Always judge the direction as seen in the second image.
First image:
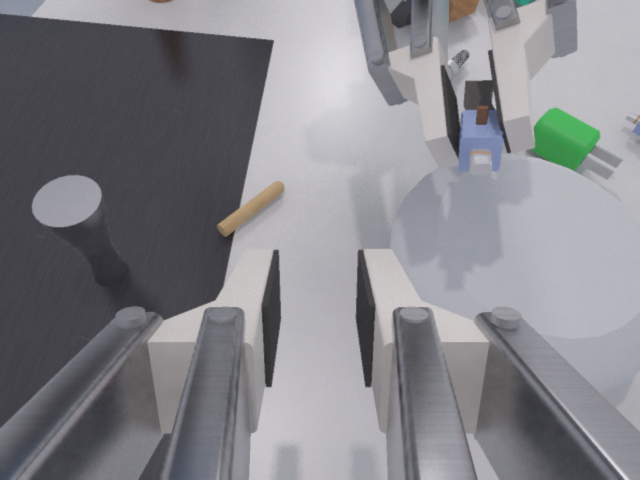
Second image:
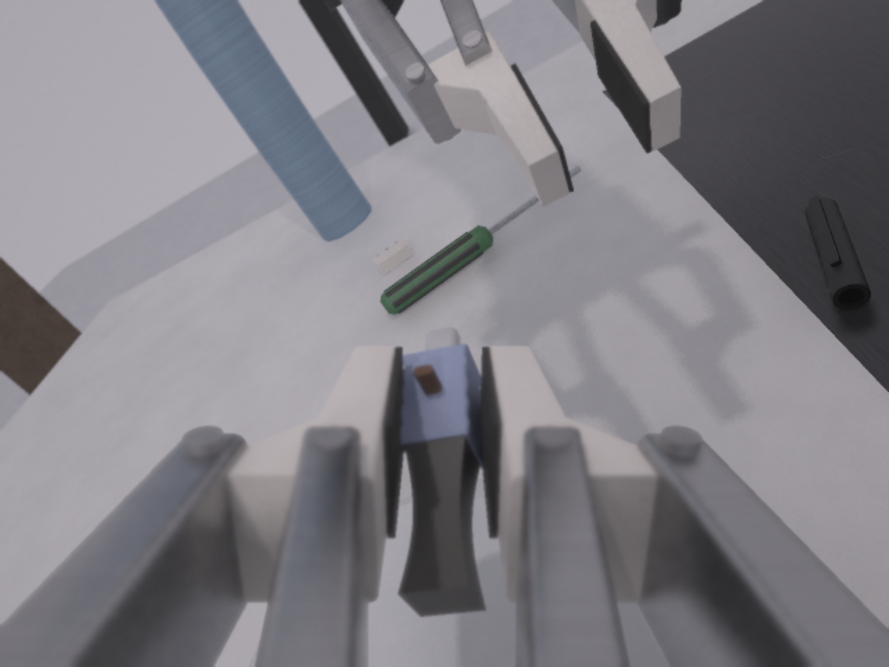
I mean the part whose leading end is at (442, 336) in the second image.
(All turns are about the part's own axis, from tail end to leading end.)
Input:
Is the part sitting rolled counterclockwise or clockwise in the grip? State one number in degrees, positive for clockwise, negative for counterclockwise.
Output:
-17

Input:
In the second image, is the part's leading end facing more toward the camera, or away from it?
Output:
Away

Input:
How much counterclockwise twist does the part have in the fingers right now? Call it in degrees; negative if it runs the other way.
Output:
17
